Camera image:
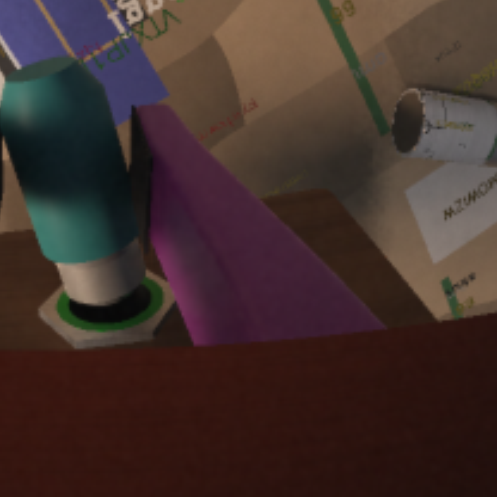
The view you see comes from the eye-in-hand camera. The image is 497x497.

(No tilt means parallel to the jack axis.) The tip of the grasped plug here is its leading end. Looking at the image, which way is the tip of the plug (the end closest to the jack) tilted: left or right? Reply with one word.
right
